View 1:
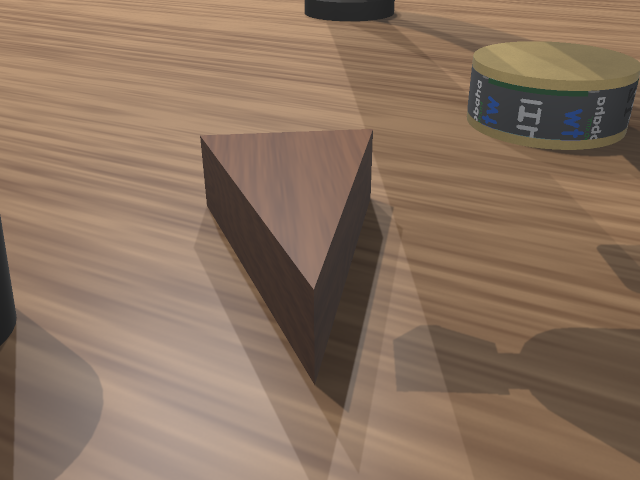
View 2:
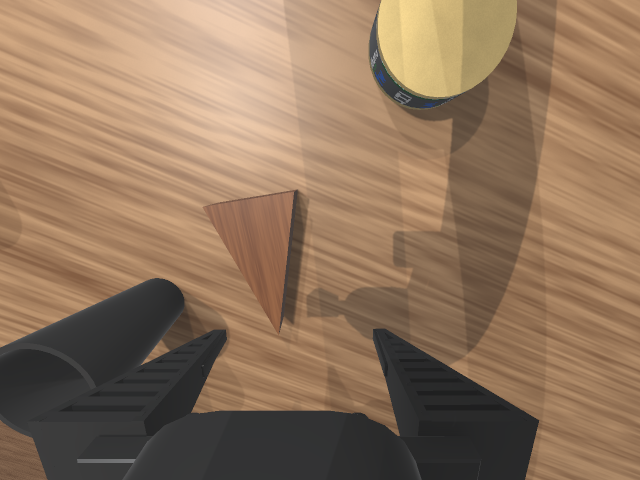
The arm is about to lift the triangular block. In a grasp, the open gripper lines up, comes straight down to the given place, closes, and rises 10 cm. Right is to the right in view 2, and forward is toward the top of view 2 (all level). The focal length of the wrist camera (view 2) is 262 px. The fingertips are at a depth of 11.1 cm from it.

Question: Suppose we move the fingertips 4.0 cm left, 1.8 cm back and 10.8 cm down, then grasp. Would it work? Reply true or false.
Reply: true

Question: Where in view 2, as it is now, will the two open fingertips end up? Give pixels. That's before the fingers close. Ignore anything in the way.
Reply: (226, 276) and (300, 276)

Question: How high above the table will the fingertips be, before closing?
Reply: 2.0 cm
